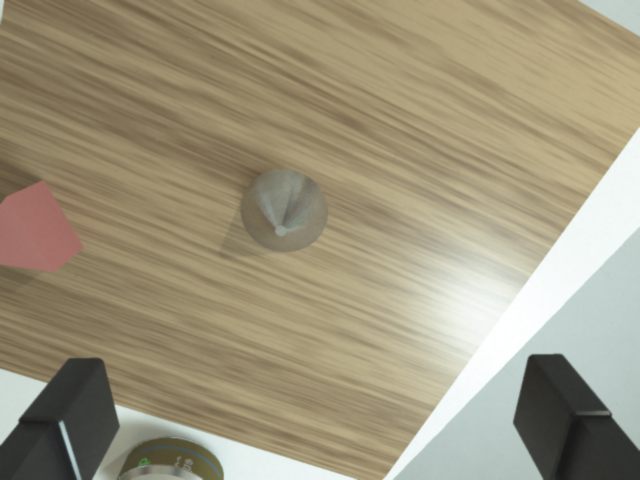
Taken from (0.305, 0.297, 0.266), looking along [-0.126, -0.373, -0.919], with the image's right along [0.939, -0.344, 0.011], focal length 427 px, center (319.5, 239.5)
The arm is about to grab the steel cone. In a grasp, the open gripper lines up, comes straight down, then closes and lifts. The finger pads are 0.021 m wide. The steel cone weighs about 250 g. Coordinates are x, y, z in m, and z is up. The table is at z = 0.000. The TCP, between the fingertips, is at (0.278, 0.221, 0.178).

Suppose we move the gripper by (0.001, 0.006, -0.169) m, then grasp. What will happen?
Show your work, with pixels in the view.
Open fingertips: (226, 188) and (398, 187)
Their height above the table: 0.009 m
Way in: clear.
The fingers overlap it by 0.017 m from their tips.
They meet a corner or a slope.
That's too steep for friction to hold.
Answer: It slips out of the fingers as they lift.

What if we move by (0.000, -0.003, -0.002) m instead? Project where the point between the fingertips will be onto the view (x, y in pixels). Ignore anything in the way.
(320, 393)

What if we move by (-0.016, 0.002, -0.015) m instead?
(262, 366)

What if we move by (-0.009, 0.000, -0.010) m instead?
(286, 375)

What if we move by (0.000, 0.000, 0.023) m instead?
(317, 471)

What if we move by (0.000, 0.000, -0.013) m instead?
(316, 359)

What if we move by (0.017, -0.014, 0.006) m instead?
(397, 431)
